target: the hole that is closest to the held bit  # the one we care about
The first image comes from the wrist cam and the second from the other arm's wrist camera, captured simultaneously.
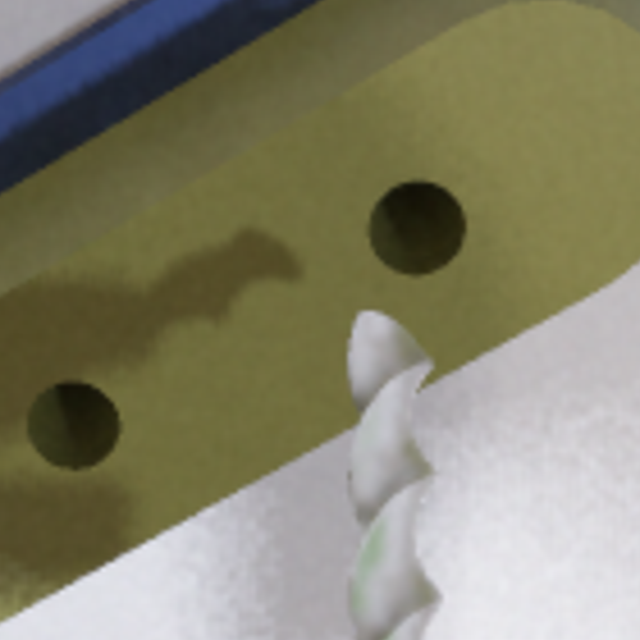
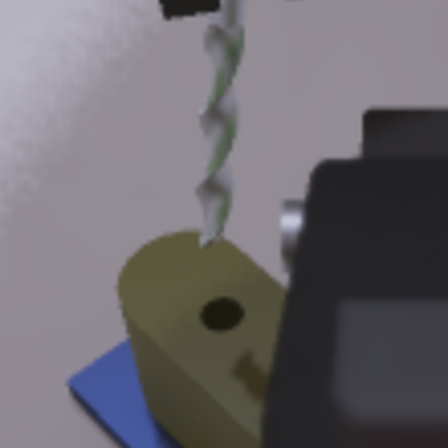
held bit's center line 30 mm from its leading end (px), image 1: (396, 612)
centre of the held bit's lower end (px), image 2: (212, 235)
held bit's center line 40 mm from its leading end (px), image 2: (225, 5)

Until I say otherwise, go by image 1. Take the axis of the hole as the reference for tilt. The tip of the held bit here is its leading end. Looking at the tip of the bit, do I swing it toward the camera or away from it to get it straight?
Away

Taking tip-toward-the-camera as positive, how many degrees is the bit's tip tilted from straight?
8 degrees
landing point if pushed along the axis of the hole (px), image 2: (227, 325)

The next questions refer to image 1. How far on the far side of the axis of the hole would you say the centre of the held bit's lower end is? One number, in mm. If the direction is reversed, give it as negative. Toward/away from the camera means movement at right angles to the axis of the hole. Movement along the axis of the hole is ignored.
0.2
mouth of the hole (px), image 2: (222, 314)
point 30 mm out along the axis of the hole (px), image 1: (433, 395)
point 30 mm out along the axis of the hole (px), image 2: (197, 170)

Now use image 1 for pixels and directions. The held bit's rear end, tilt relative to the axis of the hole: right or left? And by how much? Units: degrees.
left, 1°
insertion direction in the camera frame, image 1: [0.04, -0.53, 0.85]
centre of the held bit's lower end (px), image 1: (389, 339)

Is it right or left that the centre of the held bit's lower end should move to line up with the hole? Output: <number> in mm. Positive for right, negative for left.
2.3
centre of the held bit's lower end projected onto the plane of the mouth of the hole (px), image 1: (382, 235)
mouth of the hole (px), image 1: (417, 228)

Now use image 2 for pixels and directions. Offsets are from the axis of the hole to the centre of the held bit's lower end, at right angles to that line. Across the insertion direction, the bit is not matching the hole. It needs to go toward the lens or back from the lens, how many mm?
Back from the lens, 2.3 mm.

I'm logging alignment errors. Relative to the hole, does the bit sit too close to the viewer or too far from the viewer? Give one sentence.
It sits too close to the viewer.

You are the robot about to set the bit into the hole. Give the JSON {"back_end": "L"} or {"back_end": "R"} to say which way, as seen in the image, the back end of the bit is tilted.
{"back_end": "R"}

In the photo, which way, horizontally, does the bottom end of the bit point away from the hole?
Left
